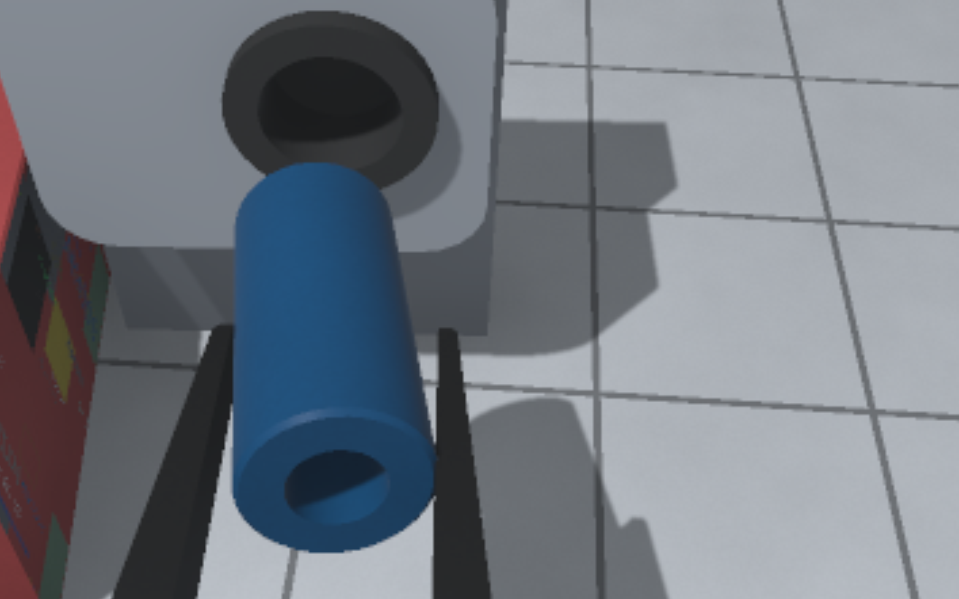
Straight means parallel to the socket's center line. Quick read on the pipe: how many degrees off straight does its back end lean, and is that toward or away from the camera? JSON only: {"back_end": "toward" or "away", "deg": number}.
{"back_end": "toward", "deg": 11}
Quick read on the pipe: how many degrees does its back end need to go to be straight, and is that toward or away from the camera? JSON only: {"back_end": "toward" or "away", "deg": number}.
{"back_end": "away", "deg": 11}
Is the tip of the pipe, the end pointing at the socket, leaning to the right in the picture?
No
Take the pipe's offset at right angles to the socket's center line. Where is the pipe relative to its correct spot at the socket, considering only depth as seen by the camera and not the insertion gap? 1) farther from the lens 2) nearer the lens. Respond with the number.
2
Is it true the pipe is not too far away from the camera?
Yes
